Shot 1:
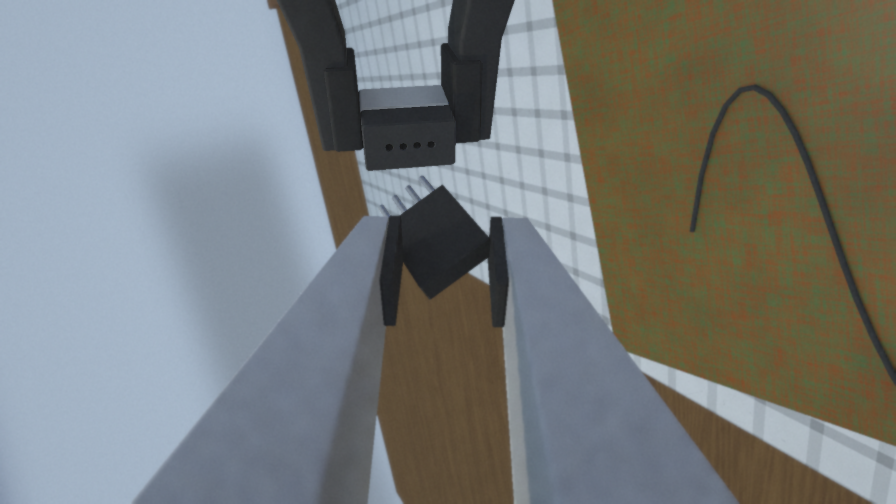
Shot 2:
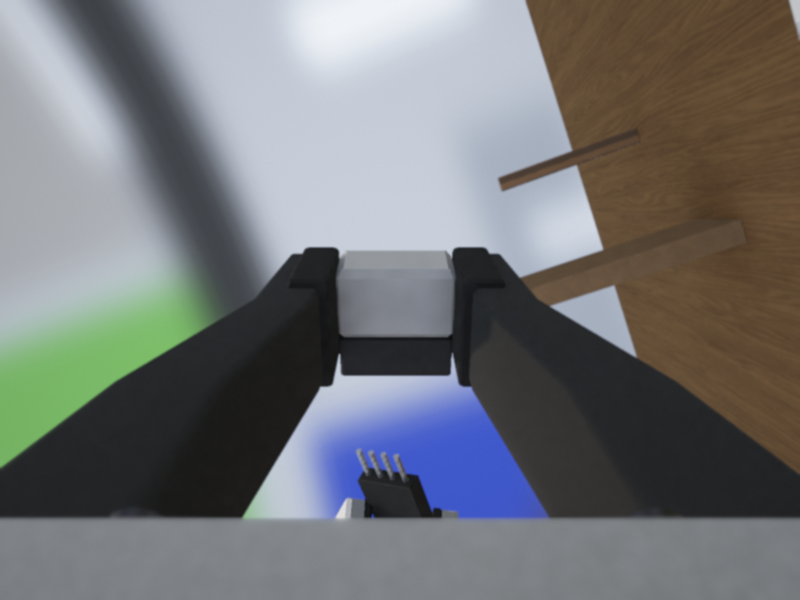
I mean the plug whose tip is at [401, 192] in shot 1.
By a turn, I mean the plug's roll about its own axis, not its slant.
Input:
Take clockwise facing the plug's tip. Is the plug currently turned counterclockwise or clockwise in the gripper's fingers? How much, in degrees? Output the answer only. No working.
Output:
Clockwise, 26.4°

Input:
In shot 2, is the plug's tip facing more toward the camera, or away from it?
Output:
Toward
